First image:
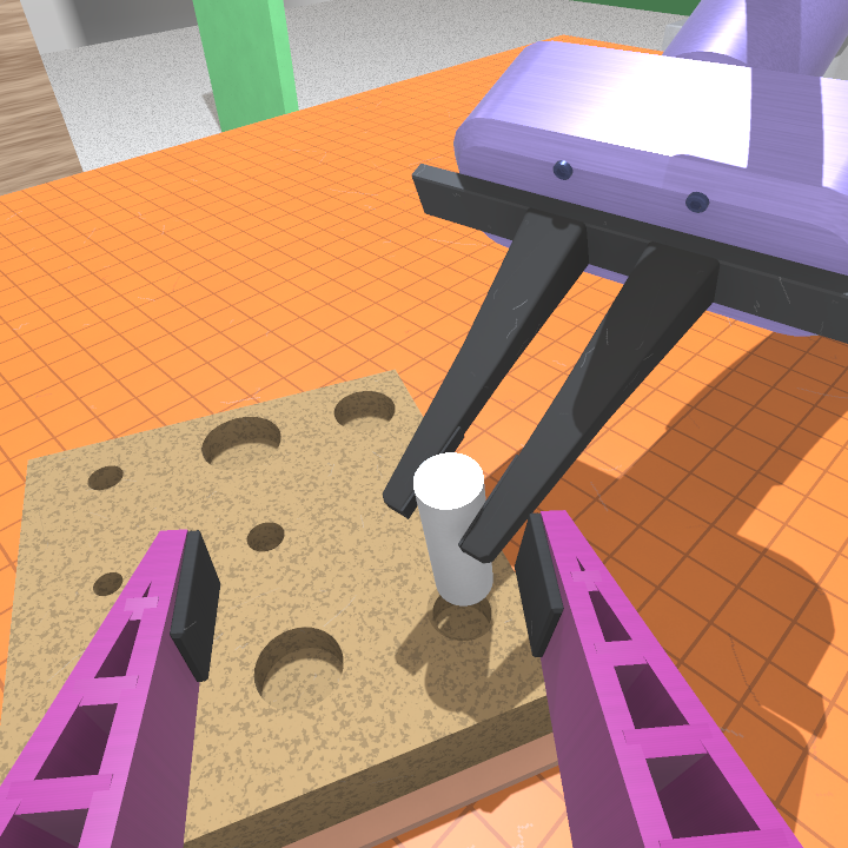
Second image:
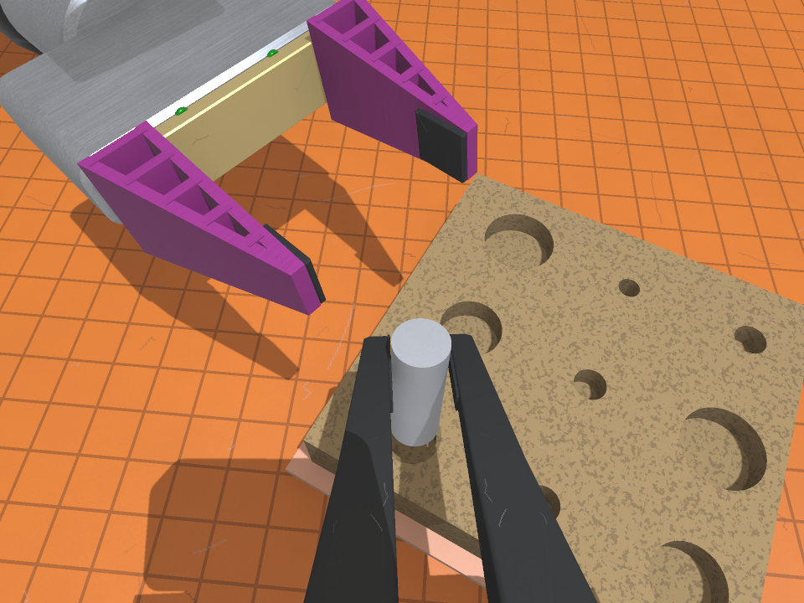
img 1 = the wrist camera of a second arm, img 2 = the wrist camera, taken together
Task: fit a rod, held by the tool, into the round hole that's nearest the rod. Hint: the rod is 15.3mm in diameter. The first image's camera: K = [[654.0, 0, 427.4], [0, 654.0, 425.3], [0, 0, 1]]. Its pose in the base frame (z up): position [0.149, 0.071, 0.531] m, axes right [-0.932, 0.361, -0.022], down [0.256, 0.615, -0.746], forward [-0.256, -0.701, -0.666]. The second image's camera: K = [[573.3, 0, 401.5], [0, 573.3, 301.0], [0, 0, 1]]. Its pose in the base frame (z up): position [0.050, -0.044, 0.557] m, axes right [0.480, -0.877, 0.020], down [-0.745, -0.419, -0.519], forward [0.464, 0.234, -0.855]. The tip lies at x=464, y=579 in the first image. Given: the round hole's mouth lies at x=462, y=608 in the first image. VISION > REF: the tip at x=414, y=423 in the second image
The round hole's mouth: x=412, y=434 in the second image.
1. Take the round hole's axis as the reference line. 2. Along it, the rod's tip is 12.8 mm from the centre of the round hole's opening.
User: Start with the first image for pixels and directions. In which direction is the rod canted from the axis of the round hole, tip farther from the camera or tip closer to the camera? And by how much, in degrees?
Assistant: 7° farther

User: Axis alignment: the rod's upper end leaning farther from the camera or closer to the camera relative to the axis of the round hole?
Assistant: closer

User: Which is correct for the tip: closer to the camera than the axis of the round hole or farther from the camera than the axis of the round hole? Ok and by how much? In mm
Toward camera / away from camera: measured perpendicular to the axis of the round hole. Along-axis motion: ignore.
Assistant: 1 mm farther

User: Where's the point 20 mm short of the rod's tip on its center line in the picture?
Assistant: x=457, y=538

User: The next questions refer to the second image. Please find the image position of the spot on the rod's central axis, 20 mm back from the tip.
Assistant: x=417, y=390

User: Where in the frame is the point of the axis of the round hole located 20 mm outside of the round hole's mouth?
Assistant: x=414, y=412

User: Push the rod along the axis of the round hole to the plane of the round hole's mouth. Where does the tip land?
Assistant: x=412, y=436

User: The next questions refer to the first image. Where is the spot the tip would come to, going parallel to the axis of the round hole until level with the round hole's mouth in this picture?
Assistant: x=463, y=606
